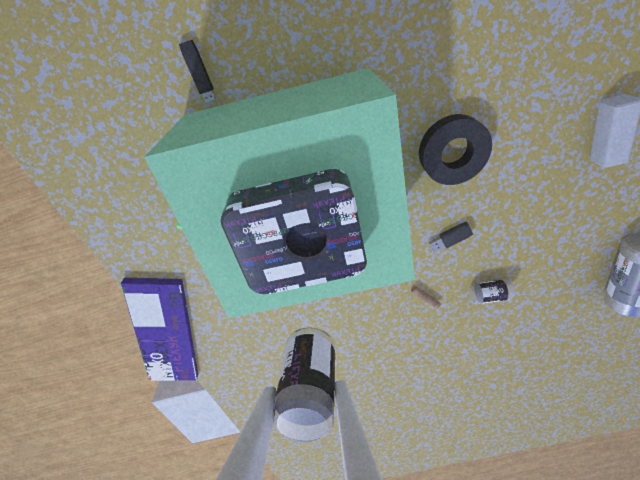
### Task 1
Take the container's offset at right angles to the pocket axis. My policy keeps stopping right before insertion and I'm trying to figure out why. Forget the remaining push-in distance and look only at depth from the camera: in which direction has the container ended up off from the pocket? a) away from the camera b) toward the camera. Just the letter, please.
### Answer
a
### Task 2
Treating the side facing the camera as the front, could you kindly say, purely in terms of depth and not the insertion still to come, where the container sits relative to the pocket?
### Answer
Behind it
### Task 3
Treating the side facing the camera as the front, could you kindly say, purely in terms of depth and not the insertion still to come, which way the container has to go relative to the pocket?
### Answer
Toward the front
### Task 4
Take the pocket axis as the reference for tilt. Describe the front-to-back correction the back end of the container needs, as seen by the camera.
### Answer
Leaning away from the camera
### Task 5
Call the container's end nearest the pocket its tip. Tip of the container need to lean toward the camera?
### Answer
Yes
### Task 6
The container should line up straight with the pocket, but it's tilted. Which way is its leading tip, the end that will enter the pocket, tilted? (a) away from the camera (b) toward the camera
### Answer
a
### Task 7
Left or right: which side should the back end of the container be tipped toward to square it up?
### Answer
Right
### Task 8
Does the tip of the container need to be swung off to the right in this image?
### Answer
No.
